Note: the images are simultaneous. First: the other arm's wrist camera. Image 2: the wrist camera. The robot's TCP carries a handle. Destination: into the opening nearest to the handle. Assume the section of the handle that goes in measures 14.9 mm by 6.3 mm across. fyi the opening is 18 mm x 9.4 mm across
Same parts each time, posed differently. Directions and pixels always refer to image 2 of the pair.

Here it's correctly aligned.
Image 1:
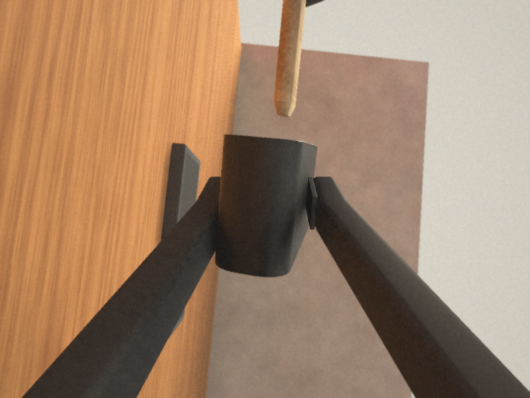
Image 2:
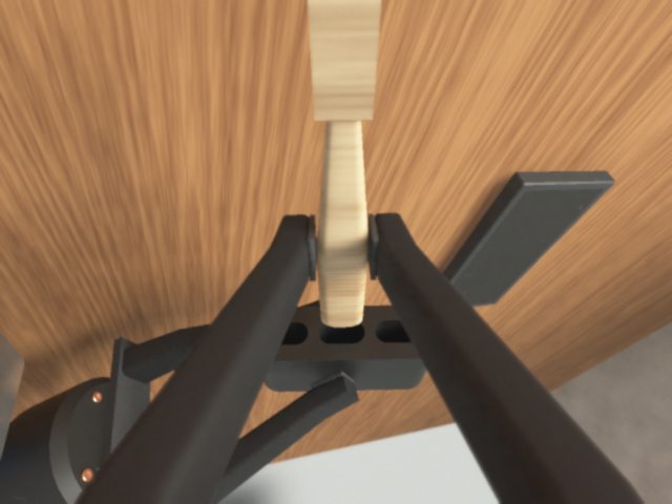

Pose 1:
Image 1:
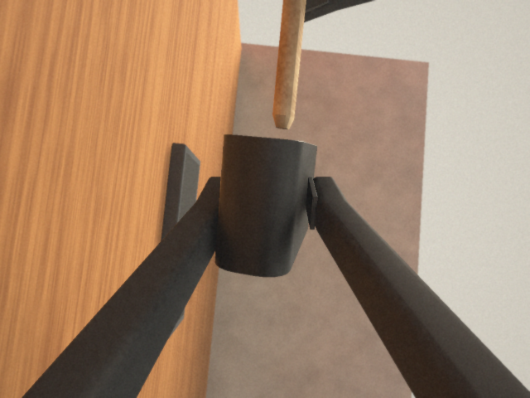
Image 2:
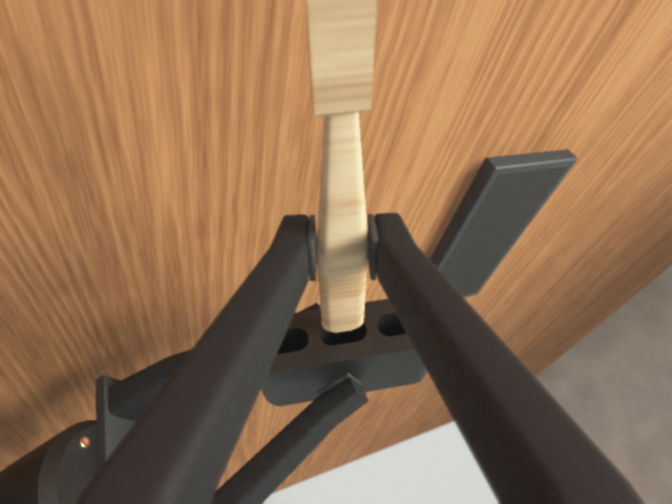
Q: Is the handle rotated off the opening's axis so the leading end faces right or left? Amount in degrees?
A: 0°

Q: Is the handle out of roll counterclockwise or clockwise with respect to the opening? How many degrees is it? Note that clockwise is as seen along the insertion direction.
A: 0°

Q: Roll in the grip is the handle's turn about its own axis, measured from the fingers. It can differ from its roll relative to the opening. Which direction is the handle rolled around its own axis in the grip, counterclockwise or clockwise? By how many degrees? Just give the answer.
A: 8° counterclockwise

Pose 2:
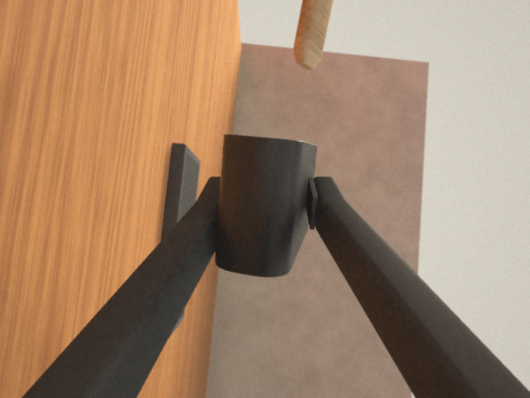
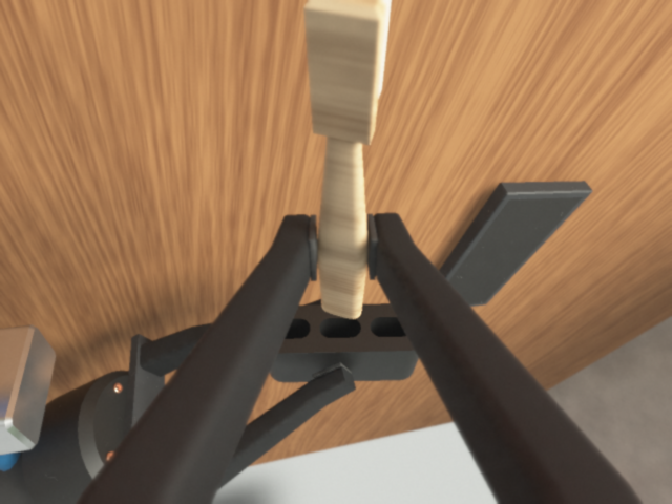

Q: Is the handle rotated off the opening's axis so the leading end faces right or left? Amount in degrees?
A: 0°

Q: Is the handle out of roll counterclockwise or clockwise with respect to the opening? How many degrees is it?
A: 17° clockwise

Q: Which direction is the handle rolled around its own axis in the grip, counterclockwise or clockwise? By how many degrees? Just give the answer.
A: 17° clockwise

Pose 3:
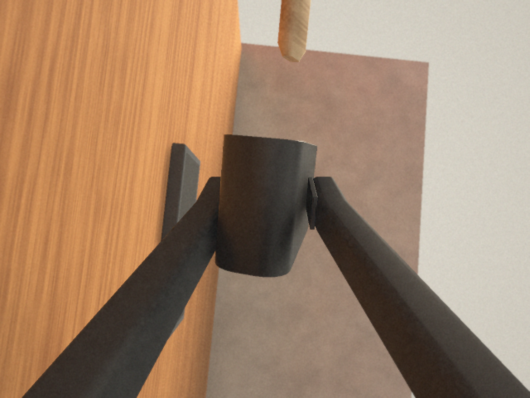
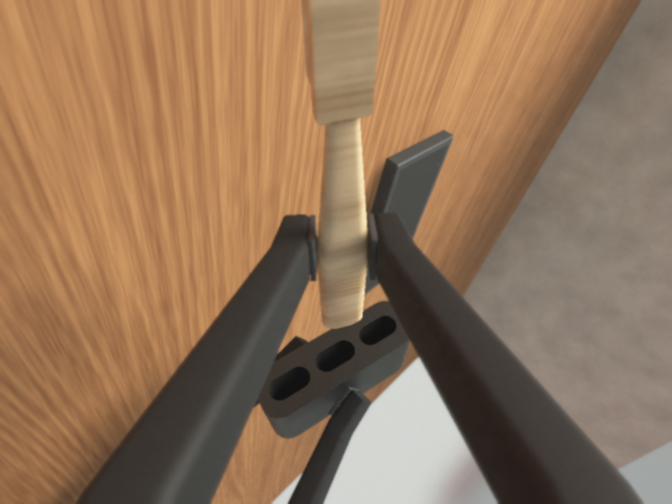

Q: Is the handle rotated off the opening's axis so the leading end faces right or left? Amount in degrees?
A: 0°

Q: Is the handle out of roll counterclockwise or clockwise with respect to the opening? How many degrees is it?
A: 17° clockwise

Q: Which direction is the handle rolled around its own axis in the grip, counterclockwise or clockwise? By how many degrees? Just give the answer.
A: 14° counterclockwise

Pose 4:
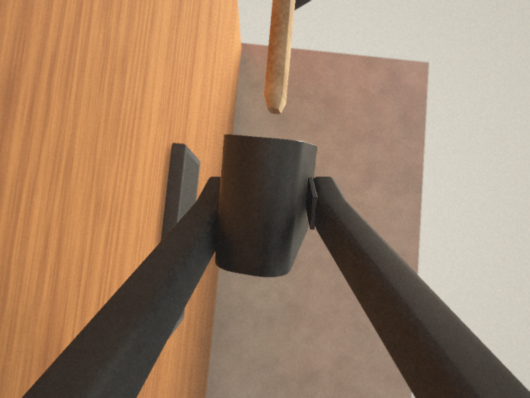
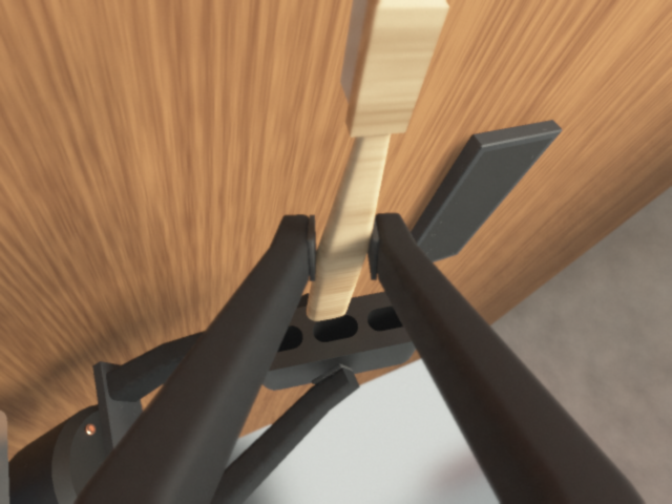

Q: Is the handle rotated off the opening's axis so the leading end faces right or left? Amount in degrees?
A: 6° left

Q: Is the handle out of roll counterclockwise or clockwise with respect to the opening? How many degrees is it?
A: 2° counterclockwise

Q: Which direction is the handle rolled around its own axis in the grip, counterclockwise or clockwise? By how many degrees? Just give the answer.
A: 13° counterclockwise
